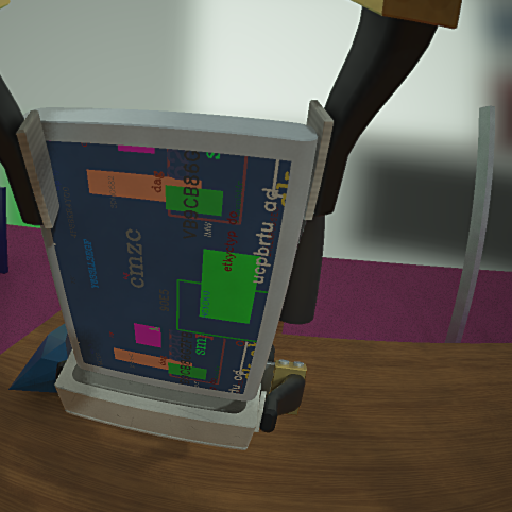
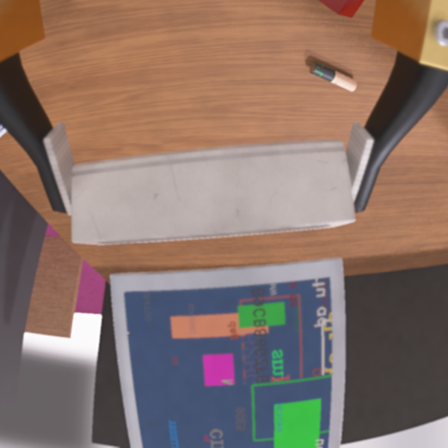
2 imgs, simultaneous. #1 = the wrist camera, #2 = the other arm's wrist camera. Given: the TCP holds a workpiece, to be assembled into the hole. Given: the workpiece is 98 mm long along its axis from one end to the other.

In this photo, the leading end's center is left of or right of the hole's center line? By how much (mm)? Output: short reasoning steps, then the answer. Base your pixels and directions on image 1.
Leading end at [164, 375], hole at [156, 387]
Gap along the axis ≈ 9.8 mm
Pushed straight in, it lands at [164, 389]
Its miss has a component of 7.8 px right
Scale that way ≈ 2.53 px/mm
Offset = 7.8 / 2.53 = 3.1 mm
=> Right, 3.1 mm

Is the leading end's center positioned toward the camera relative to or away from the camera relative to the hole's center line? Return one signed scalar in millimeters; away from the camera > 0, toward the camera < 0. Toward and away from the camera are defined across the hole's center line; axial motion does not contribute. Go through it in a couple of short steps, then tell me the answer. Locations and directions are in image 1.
Image 1: leading end at [164, 375], hole at [156, 387]
Image 2: leading end at [225, 268], hole at [212, 235]
Let g be the gap along the axis, d the offset away from image 1's camera, and s the offset to the right in image 1
s ≈ 3.1 mm
In image 1 it looks 4.3 mm out along the axis: 0.53 g + 0.85 d - 0.02 s = 4.3
In image 2 it looks 9.8 mm out along the axis: 1.0 g - 0.05 d - 0.02 s = 9.8
Solving: g = 9.8 mm, d = -1.0 mm
=> -1.0

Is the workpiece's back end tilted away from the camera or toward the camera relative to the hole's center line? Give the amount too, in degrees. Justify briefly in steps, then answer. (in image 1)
Leading end at [164, 375]
50 mm back along its center line: [161, 279]
If it were straight, that would be at [161, 279]
The difference has a component of 0.0 px toward the camera
At about 2.33 px/mm, that's 0.0 / 2.33 = 0.0 mm
Its back end leans asin(0.0 / 50) = 0° that way
=> 0 deg

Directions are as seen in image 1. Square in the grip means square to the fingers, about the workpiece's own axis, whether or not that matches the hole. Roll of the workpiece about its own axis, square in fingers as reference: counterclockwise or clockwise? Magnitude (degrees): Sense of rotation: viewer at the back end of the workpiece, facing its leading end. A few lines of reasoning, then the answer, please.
Across its leading end, its midline runs from [78, 356] to [257, 391]
Square in the fingers, that would run from [73, 372] to [256, 373]
So it's rolled about 13° clockwise
=> Clockwise, 13 deg
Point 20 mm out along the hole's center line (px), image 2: [216, 302]
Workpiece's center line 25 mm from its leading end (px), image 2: [230, 349]
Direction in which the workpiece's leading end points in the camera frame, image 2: [-0.07, -0.99, 0.14]
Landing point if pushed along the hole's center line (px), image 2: [223, 235]
